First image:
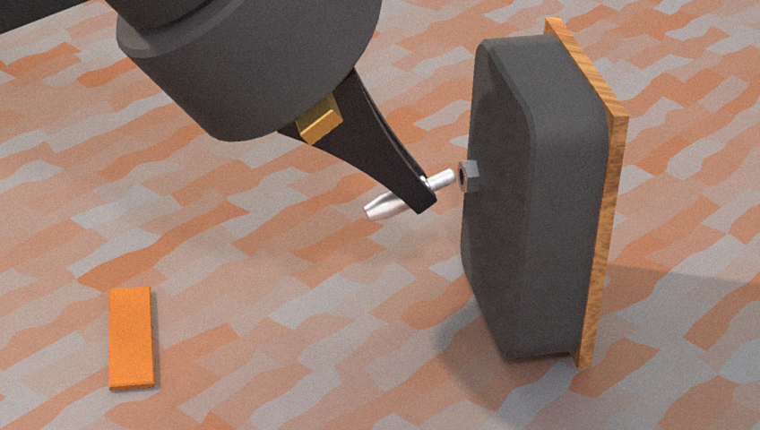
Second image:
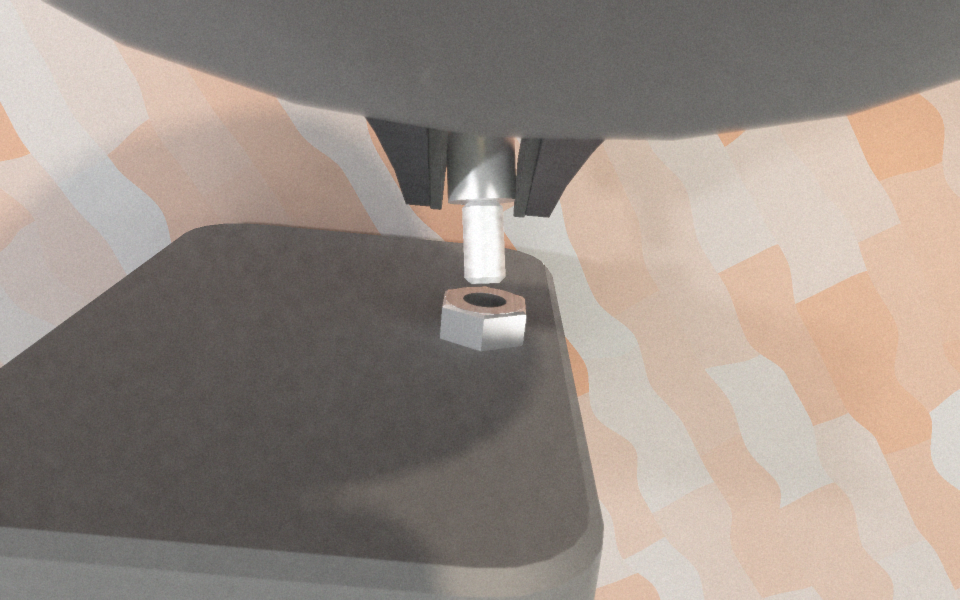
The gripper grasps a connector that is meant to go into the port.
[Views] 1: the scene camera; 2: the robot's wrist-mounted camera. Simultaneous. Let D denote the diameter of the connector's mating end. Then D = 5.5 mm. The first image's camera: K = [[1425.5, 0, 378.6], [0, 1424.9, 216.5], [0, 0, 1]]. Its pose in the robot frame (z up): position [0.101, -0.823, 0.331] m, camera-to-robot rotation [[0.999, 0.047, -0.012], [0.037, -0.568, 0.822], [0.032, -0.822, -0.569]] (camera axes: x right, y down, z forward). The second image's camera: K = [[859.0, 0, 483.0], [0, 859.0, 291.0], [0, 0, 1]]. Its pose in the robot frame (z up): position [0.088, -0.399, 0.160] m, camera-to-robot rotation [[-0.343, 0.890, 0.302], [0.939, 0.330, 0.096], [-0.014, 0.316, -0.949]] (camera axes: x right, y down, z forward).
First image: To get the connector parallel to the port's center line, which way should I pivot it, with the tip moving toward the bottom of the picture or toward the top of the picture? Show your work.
Tip at (454, 174)
30 mm back along its center line: (379, 208)
If it were straight, that would be at (373, 182)
The difference has a component of 27.0 px toward the bottom of the picture
At about 2.78 px/mm, that's 27.0 / 2.78 = 9.7 mm
Its tail end leans asin(9.7 / 30) = 19° that way, so its tip points toward the top of the picture
Final answer: Down

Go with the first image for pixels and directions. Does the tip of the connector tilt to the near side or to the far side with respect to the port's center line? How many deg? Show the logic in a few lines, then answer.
If it were straight, the connector would be seen about 75° from end-on
It's seen about 80° from end-on
Its tail end leans 80 - 75 = 5° to the far side, so its tip points to the near side
Final answer: Near side, 5°

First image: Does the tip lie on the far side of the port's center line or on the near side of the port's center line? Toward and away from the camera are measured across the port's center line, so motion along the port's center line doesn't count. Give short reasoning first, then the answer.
The first image: tip at (454, 174), port at (461, 176)
The second image: tip at (485, 283), port at (484, 300)
Let g be the gap along the axis, d the offset away from the first image's camera, and s the offset downward in the first image
s ≈ -1.1 mm
In the first image it looks 2.5 mm out along the axis: 0.97 g + 0.26 d = 2.5
In the second image it looks -0.2 mm across the axis (right is positive): 0.82 d - 0.58 s = -0.2
Solving: g = 2.9 mm, d = -1.0 mm
Final answer: Near side

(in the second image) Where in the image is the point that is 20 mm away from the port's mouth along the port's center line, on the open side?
(499, 155)

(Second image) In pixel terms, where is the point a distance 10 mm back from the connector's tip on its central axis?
(482, 209)

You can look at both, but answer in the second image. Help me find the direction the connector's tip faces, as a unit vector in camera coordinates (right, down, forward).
[0.04, 1.00, 0.01]

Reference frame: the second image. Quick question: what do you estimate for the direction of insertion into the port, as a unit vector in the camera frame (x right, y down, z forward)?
[-0.09, 0.94, 0.32]

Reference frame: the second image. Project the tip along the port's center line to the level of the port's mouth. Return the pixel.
(483, 303)

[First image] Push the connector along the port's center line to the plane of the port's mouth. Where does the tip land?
(462, 173)

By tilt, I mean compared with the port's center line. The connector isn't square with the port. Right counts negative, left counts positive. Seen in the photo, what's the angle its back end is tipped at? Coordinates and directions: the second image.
8°
